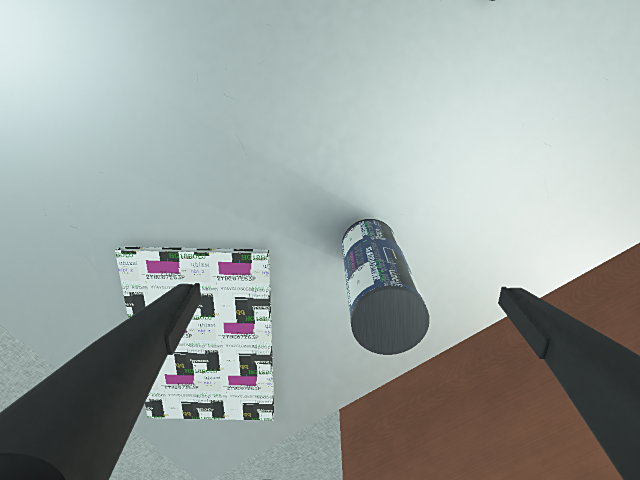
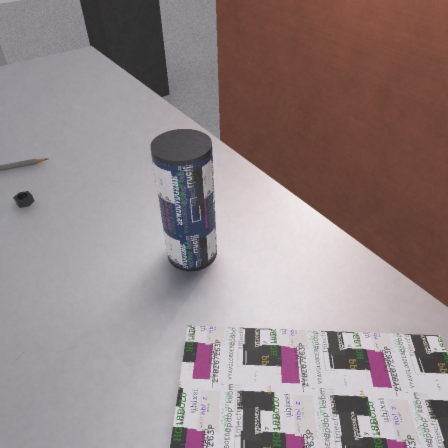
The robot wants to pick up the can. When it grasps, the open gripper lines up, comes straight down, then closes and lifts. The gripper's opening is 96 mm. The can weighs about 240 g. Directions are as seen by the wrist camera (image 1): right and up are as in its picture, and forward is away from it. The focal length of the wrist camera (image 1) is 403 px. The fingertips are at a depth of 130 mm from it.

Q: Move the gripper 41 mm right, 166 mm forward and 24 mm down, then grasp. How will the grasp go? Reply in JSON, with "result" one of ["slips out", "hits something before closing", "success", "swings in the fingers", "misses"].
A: {"result": "success"}

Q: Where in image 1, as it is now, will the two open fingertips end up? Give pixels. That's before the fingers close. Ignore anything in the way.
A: (323, 294) and (454, 296)

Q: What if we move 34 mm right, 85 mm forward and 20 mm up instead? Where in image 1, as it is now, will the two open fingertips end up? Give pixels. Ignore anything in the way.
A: (311, 233) and (490, 235)

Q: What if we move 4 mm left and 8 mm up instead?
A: (189, 266) and (488, 270)
